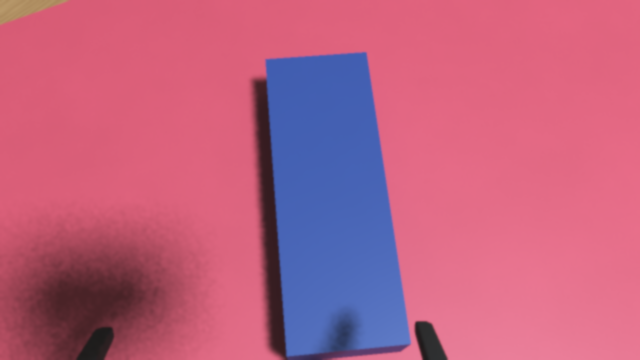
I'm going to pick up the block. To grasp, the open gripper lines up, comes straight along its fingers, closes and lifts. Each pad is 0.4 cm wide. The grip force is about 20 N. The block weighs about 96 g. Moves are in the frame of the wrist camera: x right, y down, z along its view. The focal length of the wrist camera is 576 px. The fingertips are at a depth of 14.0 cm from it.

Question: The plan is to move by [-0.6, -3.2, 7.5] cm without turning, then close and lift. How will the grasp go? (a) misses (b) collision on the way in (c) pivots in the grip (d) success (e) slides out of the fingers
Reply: b

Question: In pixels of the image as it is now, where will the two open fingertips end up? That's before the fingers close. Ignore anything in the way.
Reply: [171, 193] and [366, 191]

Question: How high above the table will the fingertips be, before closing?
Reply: 1.4 cm

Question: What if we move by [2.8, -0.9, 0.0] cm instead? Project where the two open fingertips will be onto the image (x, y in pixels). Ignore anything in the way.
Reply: [230, 297] and [530, 291]
